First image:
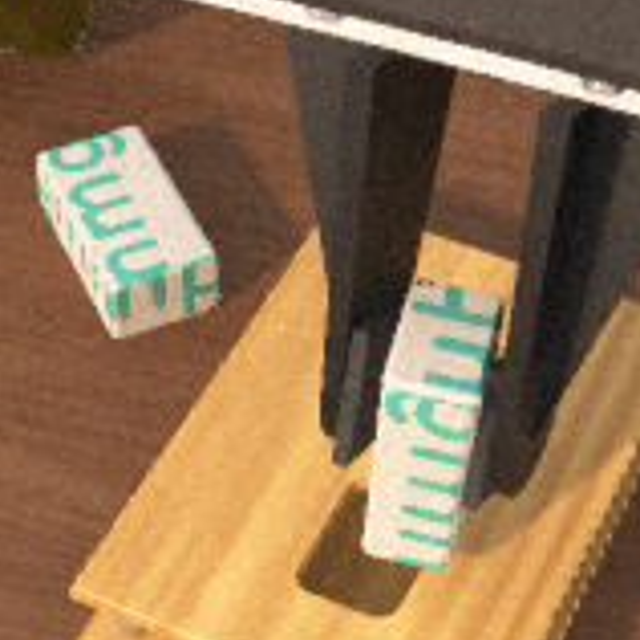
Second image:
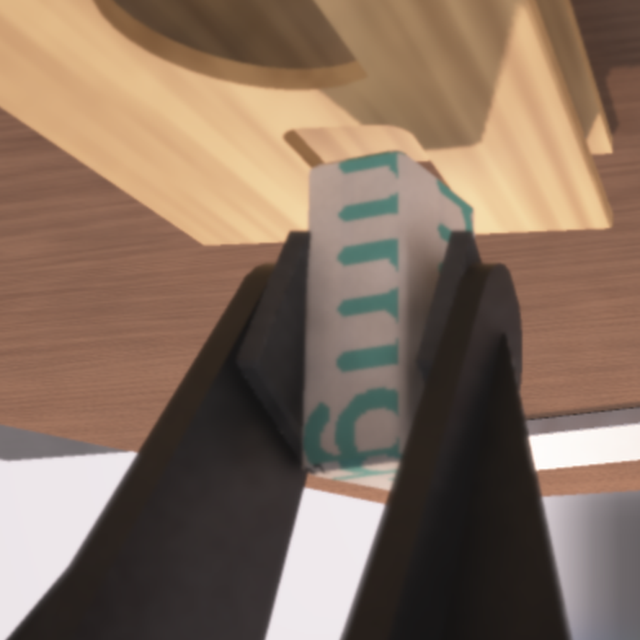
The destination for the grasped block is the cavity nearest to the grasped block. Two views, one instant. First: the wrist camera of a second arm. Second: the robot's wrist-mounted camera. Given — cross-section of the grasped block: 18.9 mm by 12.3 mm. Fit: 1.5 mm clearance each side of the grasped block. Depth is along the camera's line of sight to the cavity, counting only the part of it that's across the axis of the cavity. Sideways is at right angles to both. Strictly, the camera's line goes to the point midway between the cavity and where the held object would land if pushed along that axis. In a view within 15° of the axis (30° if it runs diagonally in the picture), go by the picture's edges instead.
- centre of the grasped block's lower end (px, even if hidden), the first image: (418, 512)
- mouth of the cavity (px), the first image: (372, 546)
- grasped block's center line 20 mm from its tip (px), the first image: (433, 418)
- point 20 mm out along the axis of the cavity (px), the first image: (377, 451)
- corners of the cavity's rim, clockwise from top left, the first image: (355, 472), (454, 509), (390, 624), (288, 584)
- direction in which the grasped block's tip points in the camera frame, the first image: [0.02, 0.62, 0.78]
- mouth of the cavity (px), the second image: (373, 166)
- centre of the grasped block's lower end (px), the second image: (396, 186)
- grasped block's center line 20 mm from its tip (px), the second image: (396, 343)
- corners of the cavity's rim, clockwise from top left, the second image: (272, 129), (404, 123), (458, 198), (346, 203)
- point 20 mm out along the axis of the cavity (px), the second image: (363, 317)
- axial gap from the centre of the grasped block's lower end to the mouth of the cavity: 4.9 mm
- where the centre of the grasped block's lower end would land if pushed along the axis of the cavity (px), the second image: (398, 149)
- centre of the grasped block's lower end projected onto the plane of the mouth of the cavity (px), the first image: (417, 534)
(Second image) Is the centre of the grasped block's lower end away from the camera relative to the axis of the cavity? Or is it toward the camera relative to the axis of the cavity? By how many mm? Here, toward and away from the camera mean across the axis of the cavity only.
5.9 mm toward
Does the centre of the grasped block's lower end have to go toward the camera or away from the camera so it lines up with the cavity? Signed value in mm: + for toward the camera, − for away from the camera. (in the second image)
-5.9
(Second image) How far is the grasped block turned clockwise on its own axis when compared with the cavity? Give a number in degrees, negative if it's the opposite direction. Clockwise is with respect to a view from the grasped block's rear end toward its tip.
-11.1
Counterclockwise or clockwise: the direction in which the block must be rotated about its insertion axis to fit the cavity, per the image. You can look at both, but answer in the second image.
clockwise
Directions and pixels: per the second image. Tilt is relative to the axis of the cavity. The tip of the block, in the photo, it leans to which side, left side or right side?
left
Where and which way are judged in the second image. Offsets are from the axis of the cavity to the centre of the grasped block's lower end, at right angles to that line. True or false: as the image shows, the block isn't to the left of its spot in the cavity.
True
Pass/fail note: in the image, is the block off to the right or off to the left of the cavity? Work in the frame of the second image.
Off to the right
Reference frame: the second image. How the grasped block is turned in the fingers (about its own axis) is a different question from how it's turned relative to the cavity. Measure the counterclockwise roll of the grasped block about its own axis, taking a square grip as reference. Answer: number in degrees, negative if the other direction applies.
+11.1
